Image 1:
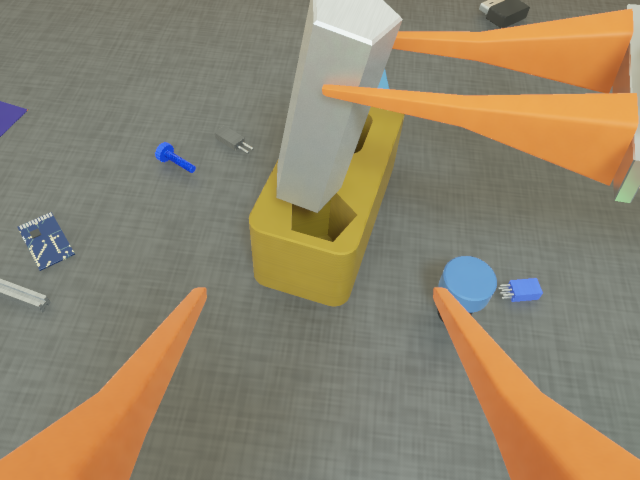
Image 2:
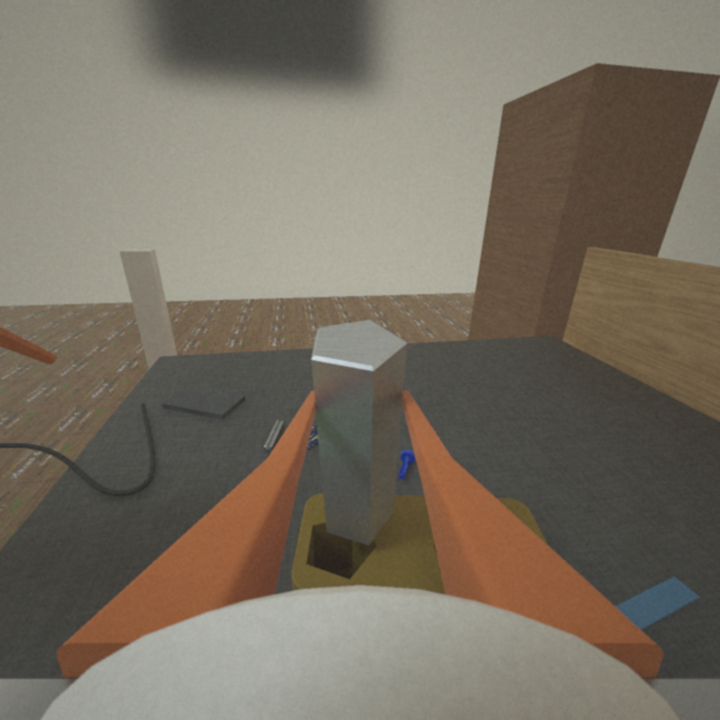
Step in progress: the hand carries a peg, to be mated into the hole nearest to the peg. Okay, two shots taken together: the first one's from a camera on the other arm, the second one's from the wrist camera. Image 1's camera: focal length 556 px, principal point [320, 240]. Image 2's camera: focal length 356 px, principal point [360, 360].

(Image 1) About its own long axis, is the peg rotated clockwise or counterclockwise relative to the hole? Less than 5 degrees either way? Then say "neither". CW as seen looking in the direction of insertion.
neither

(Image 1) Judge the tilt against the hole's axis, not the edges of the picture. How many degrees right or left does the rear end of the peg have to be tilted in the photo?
8.6° left.

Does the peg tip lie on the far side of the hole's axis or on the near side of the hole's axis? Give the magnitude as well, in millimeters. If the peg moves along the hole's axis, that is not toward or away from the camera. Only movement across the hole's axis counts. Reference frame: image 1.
Far side, 12.5 mm

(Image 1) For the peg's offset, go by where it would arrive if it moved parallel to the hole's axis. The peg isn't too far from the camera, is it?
Yes, it is.

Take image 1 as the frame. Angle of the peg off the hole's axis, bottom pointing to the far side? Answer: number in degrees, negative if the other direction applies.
3.3
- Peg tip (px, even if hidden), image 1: [305, 185]
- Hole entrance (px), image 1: [321, 213]
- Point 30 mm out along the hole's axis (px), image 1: [323, 178]
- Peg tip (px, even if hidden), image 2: [357, 513]
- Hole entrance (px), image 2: [339, 544]
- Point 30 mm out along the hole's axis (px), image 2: [339, 504]
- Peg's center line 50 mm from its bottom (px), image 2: [356, 453]
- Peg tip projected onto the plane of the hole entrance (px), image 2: [357, 525]
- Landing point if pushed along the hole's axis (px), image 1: [305, 196]

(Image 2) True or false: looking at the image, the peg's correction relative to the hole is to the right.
False

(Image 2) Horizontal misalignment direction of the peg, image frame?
right

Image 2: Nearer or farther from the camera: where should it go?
nearer
